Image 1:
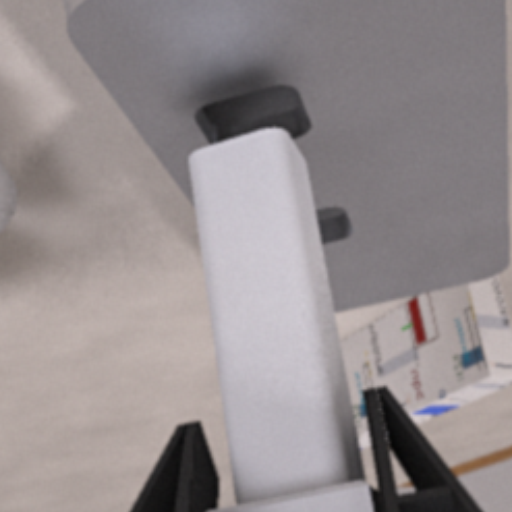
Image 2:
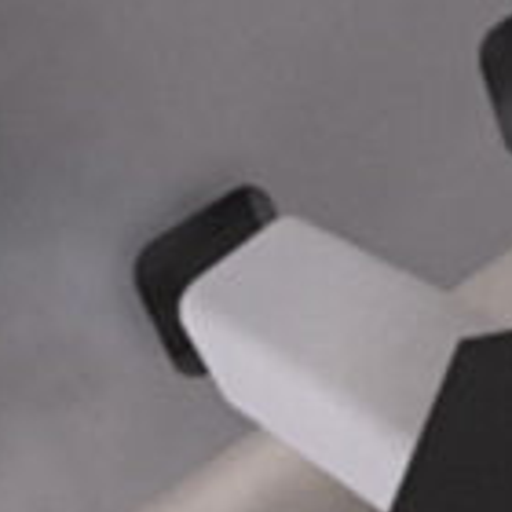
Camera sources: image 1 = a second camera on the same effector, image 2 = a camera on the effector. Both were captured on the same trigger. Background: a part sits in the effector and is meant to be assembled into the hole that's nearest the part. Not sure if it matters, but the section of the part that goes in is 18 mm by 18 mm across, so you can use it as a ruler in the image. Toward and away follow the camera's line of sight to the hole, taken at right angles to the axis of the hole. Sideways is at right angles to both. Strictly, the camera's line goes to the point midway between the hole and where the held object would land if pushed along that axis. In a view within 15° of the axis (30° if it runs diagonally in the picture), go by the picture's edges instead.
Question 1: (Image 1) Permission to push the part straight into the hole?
No. Roll the part 4 deg clockwise, as seen from its rear end. Shift the part 2.1 mm right and 1.4 mm toward the camera. Then push it straight in.

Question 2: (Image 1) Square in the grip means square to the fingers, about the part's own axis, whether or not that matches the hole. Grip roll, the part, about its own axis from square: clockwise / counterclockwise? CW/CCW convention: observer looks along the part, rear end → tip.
counterclockwise

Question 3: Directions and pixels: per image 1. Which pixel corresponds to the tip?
(248, 162)

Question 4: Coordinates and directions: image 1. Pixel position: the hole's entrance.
(254, 121)

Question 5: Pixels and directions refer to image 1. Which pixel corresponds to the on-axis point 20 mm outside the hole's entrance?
(271, 222)

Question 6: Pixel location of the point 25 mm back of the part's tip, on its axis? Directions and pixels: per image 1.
(270, 292)

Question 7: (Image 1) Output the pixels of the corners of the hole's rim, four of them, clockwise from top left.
(188, 109), (294, 80), (315, 133), (218, 158)

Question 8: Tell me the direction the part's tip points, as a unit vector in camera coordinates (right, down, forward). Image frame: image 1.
[-0.14, -0.92, 0.37]

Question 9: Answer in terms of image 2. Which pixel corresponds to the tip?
(268, 312)

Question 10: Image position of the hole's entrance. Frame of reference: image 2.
(222, 282)

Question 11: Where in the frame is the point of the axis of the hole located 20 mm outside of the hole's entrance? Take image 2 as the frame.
(315, 338)

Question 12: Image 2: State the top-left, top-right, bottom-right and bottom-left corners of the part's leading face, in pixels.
(169, 300), (298, 203), (358, 323), (238, 419)

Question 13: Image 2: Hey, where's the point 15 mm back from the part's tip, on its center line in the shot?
(341, 356)

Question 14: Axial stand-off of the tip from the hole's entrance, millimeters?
7.0 mm

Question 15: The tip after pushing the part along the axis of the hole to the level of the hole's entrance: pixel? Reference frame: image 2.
(237, 293)

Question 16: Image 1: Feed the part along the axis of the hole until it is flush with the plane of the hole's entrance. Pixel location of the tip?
(243, 128)
